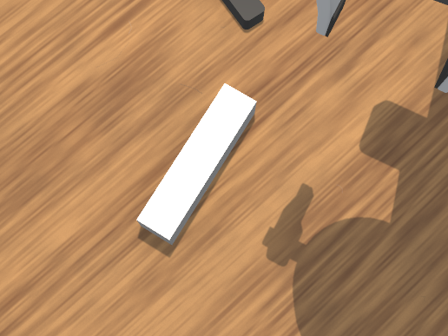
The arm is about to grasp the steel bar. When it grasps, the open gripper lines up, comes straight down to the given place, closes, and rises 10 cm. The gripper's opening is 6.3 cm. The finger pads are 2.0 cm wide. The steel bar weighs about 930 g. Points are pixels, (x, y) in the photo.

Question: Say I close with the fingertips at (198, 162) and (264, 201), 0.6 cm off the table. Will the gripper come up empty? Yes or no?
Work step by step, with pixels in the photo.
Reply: Way in: a finger hits the steel bar at (189, 164).
Answer: Yes
